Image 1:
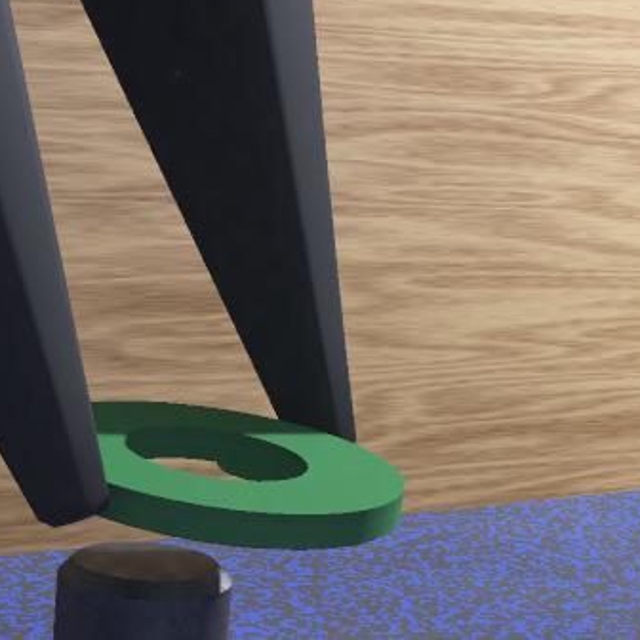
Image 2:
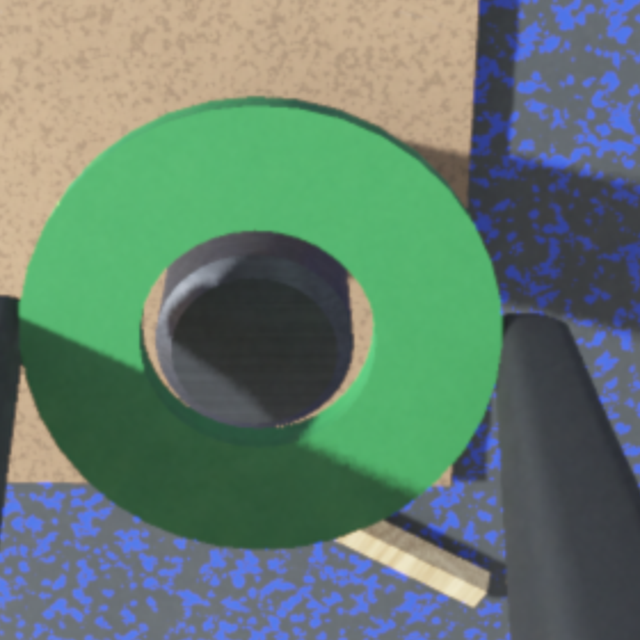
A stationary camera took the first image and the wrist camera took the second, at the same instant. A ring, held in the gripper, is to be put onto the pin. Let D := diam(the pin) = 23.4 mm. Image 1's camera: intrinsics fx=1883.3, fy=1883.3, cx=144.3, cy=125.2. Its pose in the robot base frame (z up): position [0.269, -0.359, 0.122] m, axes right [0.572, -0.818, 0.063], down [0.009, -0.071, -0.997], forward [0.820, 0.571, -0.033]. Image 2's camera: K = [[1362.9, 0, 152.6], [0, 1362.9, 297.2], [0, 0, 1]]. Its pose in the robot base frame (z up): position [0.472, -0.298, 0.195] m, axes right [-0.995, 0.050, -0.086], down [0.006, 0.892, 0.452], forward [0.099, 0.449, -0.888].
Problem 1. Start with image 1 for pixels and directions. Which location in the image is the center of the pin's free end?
(145,560)
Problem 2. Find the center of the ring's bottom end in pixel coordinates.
(210,485)
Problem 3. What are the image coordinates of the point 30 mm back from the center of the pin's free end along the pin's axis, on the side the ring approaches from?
(159,337)
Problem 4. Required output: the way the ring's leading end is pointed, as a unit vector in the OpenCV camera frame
[-0.14, 0.99, 0.09]
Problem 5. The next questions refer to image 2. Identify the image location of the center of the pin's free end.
(253,352)
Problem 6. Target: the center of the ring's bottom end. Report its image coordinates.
(257,325)
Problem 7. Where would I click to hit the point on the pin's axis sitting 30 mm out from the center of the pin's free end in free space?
(247,503)
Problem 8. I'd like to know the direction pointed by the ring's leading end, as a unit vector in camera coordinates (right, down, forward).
[0.09, -0.37, 0.93]
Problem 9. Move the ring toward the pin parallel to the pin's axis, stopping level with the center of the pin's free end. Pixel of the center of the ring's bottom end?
(259,275)
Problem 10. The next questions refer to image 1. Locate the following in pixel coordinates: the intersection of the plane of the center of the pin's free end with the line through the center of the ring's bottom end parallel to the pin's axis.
(204,577)
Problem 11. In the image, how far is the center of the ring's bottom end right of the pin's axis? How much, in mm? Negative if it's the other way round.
8.0
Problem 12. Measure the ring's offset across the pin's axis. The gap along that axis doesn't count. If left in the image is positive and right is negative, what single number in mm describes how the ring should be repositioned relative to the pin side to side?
+8.0 mm
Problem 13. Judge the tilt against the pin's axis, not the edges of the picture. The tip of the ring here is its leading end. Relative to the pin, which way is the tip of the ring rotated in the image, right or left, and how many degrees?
Left, 4 degrees
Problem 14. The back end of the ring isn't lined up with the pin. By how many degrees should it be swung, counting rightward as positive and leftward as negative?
-4°
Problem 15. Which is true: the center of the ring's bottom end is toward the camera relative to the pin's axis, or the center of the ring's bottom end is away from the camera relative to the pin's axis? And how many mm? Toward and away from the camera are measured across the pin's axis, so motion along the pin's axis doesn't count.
Toward, 6.1 mm
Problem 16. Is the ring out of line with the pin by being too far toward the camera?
Yes
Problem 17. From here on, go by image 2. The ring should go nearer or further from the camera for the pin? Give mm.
Further, 10.0 mm.
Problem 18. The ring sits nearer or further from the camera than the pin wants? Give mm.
Nearer, 10.0 mm.
